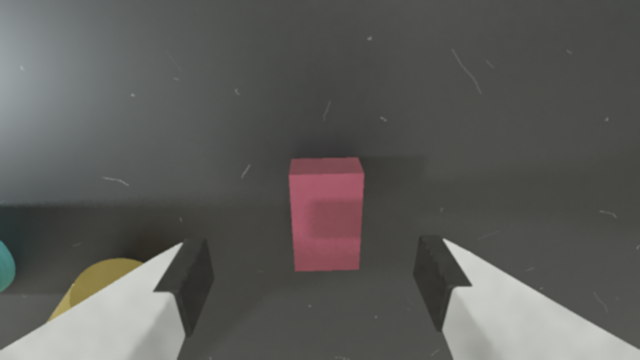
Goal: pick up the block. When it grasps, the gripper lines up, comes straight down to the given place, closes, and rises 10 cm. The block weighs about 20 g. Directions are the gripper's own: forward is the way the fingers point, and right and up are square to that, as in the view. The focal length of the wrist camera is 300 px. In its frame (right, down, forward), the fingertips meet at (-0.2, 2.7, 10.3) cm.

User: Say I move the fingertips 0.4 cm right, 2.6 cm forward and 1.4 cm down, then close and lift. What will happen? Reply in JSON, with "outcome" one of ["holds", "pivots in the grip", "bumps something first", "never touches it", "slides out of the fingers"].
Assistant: {"outcome": "holds"}

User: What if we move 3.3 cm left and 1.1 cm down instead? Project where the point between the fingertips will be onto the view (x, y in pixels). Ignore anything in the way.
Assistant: (221, 282)

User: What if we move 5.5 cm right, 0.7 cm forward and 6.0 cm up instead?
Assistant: (507, 69)

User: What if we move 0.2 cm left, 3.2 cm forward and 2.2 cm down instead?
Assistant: (310, 248)

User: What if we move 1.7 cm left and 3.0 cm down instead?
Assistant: (270, 320)
